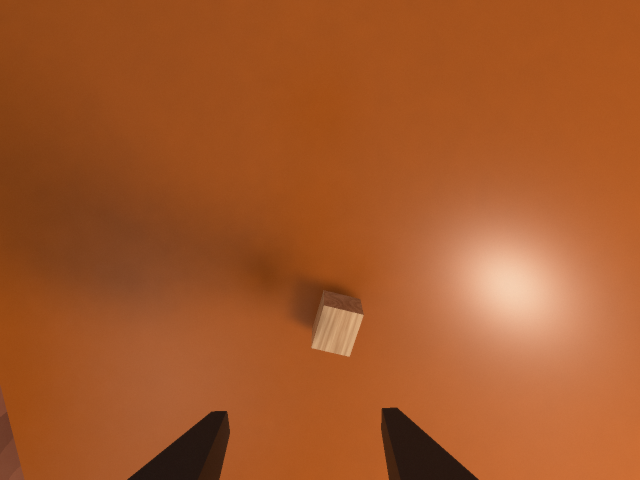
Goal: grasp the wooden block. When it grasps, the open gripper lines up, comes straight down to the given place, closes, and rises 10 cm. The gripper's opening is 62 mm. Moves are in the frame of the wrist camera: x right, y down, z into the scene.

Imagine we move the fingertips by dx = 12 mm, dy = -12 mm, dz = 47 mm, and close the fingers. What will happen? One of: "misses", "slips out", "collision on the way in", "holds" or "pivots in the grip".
slips out

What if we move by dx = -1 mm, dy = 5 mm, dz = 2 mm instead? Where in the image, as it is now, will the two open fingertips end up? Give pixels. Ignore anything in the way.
[228, 430] and [378, 427]

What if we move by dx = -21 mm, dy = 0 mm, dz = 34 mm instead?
[202, 388] and [326, 385]

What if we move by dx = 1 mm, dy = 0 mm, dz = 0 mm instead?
[230, 421] and [382, 418]
